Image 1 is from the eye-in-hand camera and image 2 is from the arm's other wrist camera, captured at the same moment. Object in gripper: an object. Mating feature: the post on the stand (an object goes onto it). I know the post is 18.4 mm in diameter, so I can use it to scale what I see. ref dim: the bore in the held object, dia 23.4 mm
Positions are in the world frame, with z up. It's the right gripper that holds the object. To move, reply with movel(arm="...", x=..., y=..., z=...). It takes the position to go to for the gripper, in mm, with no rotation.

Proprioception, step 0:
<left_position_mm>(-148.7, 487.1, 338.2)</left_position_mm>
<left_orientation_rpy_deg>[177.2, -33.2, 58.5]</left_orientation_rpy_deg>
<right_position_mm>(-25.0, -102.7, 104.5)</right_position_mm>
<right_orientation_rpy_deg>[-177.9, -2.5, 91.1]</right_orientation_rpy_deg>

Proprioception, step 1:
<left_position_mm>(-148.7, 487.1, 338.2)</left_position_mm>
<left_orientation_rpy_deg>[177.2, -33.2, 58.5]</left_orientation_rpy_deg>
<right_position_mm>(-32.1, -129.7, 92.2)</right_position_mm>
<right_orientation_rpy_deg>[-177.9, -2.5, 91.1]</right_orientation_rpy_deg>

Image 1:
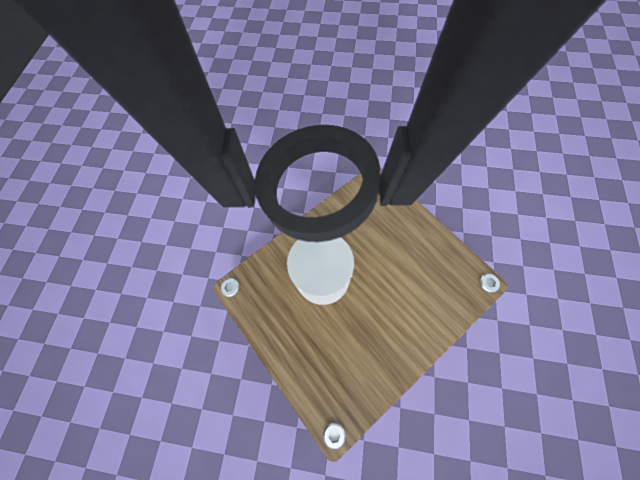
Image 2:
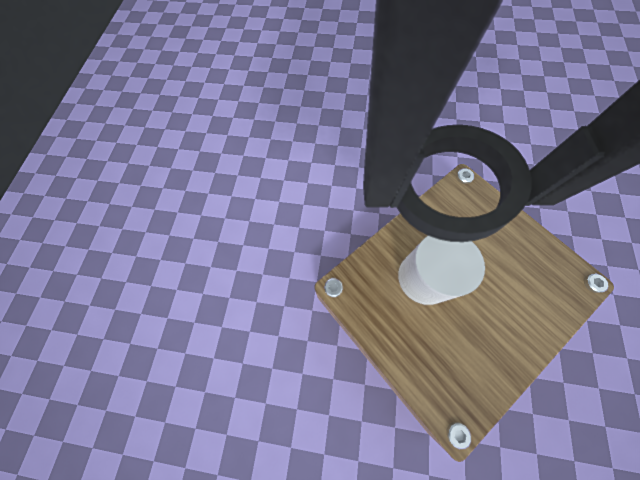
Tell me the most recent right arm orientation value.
[-177.9, -2.5, 91.1]
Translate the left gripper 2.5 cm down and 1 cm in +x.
movel(arm="left", x=-138.7, y=487.1, z=313.2)
